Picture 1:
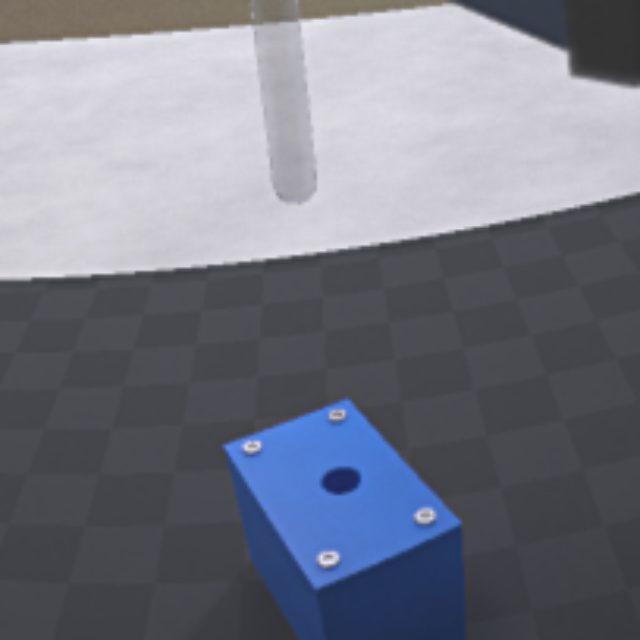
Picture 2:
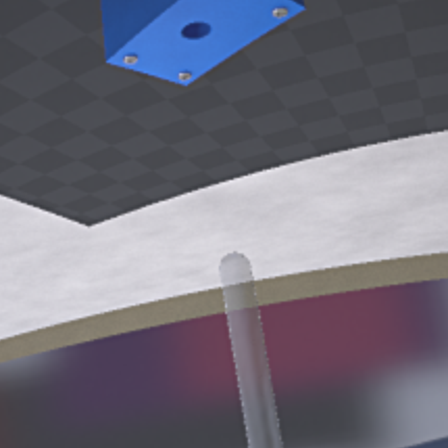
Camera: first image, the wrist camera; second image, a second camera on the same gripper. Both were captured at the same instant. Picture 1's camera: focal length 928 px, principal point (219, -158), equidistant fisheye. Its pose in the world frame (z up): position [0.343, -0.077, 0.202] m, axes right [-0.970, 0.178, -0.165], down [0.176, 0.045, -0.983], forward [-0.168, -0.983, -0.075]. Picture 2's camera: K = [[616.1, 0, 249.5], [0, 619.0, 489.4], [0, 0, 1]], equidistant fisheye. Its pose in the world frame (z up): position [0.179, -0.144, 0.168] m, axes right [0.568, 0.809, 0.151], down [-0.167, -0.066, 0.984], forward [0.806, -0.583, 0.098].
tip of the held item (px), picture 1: (296, 200)
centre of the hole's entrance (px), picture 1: (341, 480)
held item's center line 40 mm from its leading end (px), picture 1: (274, 3)
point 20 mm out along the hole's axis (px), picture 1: (331, 417)
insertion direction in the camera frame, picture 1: [0.17, 0.98, 0.07]
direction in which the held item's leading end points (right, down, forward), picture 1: [0.13, 0.99, 0.11]
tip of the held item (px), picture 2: (232, 253)
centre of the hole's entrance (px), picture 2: (196, 31)
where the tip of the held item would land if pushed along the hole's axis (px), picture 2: (196, 31)
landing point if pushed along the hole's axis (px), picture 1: (340, 480)
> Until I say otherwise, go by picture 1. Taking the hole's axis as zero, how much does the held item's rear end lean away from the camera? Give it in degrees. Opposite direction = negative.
-2
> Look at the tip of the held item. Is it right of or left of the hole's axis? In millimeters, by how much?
left, 0.1 mm
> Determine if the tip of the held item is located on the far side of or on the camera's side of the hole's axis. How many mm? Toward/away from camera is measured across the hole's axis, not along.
0.0 mm
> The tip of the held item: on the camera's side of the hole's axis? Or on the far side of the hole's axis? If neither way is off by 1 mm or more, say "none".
none
